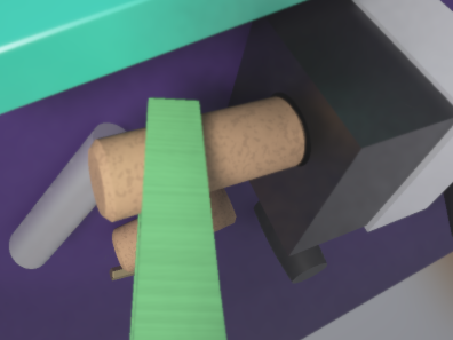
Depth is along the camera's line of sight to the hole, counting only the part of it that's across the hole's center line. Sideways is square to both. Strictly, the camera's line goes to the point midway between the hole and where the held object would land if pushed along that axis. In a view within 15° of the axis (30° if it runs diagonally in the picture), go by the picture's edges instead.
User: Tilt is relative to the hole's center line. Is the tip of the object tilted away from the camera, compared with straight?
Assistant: Yes
